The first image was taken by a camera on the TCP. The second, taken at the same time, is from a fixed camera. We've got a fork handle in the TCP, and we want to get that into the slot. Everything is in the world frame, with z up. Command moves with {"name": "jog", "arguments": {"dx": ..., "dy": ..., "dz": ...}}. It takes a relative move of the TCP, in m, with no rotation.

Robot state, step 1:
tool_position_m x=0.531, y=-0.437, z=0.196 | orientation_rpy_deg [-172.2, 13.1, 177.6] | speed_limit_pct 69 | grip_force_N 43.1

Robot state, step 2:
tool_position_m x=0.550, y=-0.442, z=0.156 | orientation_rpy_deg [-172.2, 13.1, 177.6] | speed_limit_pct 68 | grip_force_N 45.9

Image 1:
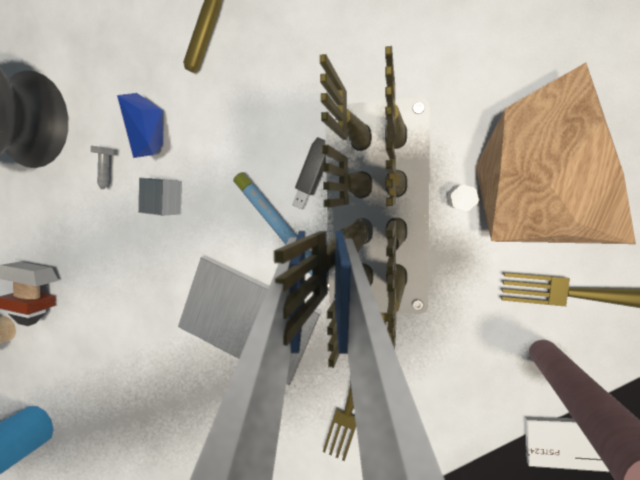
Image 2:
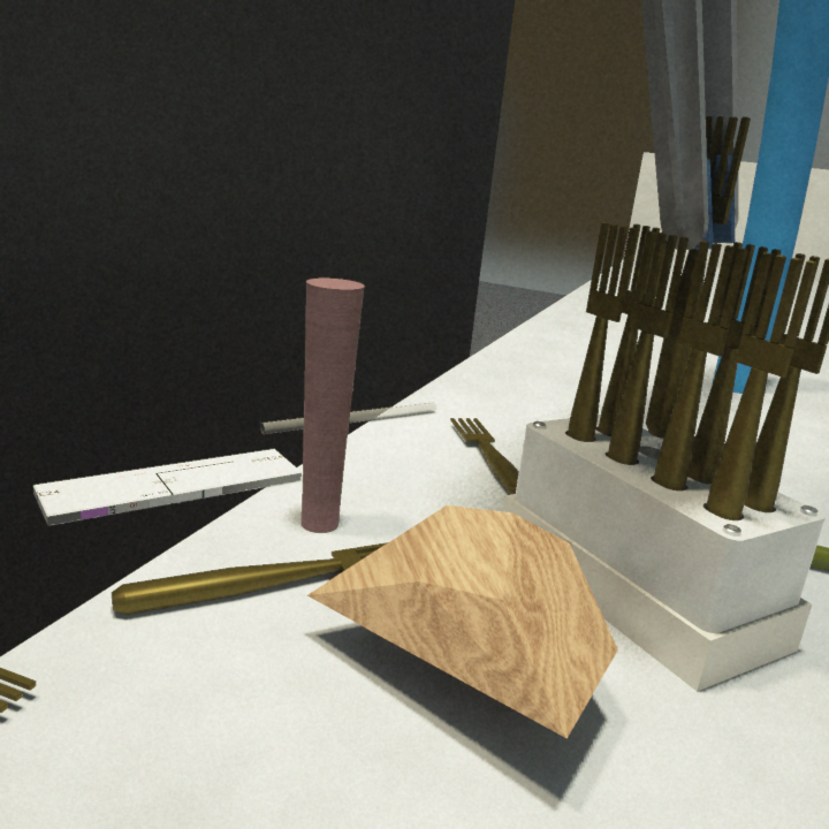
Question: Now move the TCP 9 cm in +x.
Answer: {"name": "jog", "arguments": {"dx": 0.090, "dy": 0.000, "dz": 0.000}}
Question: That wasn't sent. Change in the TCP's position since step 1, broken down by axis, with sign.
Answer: x=0.019, y=-0.005, z=-0.040
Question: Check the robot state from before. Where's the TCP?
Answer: x=0.550, y=-0.442, z=0.156
